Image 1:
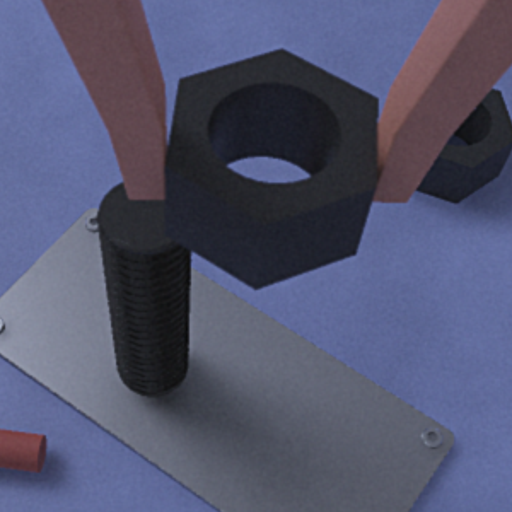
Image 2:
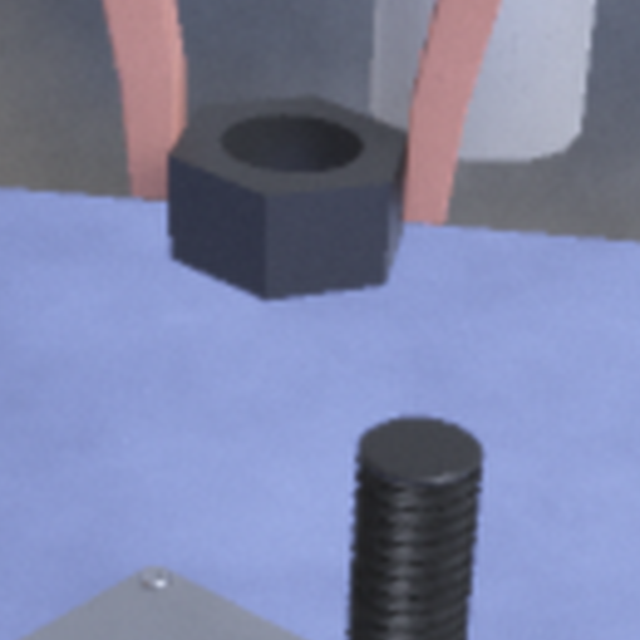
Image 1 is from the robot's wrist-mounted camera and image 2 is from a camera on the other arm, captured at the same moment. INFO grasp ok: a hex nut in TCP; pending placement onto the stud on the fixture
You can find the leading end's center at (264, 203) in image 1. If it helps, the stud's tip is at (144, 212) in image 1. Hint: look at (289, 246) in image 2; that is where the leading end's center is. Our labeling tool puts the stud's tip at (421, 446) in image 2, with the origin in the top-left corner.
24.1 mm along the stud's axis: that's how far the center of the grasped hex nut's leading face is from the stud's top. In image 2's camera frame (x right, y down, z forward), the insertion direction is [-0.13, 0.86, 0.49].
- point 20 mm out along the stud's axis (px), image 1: (141, 145)
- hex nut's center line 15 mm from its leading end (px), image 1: (273, 140)
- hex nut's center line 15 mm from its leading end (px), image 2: (292, 155)
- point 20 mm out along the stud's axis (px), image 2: (429, 329)
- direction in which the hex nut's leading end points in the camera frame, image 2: [-0.12, 0.84, 0.52]
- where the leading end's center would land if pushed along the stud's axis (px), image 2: (285, 384)
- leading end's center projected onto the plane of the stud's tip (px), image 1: (253, 280)
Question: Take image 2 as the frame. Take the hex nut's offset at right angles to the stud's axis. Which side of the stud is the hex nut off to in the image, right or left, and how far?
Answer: Left, 21.3 mm
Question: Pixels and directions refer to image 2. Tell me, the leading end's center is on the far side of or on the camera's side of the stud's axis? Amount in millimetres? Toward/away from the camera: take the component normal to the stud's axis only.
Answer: far side, 16.7 mm
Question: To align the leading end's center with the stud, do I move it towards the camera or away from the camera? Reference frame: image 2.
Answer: towards
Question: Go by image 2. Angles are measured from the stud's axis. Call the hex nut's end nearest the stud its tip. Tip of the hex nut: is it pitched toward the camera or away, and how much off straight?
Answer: Away, 2°
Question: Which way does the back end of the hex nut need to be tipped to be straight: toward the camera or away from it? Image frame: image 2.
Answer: The back end needs to be tipped away from the camera.
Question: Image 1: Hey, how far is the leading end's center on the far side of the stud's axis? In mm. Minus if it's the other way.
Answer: -15.4
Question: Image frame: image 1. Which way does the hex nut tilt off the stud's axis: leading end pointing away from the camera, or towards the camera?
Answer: towards
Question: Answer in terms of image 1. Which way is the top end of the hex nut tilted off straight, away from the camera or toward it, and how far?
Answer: Away from the camera, 2 degrees
